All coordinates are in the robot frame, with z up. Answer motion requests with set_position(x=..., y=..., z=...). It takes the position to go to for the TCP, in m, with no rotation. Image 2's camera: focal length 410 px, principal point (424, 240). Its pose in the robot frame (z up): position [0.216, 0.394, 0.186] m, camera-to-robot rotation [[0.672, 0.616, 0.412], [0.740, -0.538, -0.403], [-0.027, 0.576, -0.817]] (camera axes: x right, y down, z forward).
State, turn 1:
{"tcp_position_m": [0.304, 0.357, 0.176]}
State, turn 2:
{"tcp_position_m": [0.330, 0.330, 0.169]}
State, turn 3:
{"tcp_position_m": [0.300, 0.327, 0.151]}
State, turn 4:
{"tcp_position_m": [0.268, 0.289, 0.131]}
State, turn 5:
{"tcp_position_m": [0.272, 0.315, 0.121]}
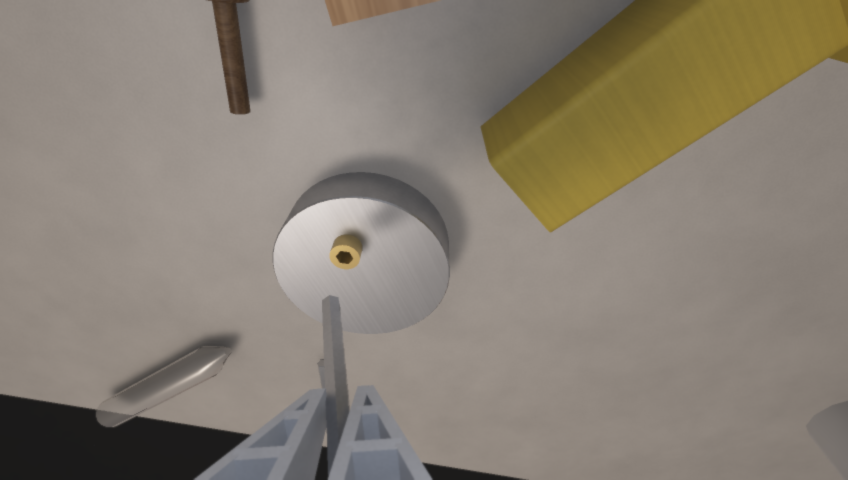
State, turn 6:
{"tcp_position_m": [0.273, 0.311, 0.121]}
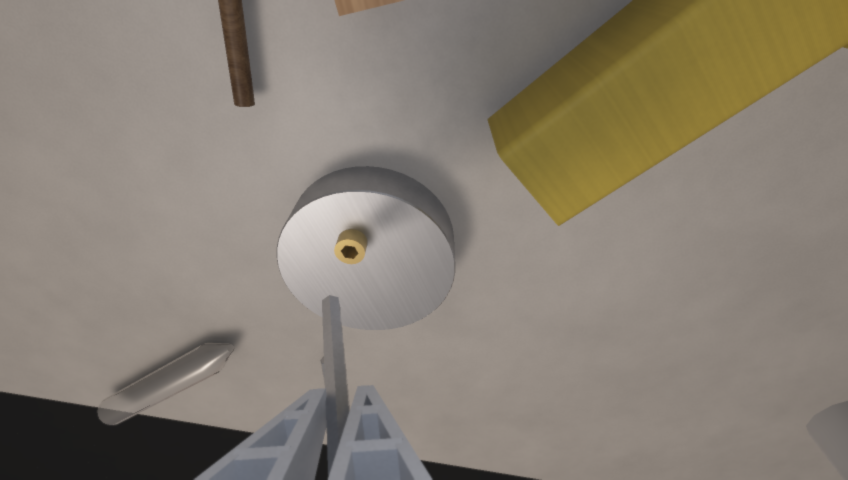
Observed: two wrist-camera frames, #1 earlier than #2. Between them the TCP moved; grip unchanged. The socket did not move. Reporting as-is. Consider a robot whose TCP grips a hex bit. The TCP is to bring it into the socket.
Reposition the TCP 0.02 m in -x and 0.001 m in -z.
set_position(x=0.253, y=0.311, z=0.120)
